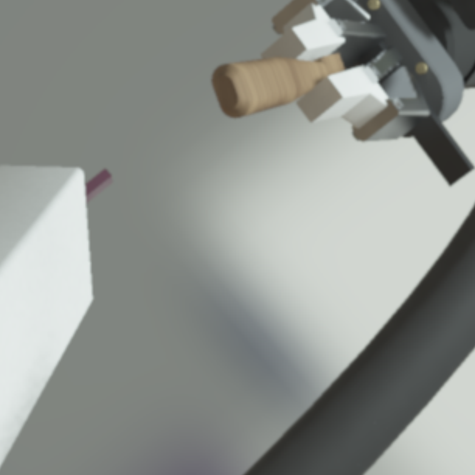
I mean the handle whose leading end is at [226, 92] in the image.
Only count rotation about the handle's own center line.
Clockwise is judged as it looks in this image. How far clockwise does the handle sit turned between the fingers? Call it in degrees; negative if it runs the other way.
18
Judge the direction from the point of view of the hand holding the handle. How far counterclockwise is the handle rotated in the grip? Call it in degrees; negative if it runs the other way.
18
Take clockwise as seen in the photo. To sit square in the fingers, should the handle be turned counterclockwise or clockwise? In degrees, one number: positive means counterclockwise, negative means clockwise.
18
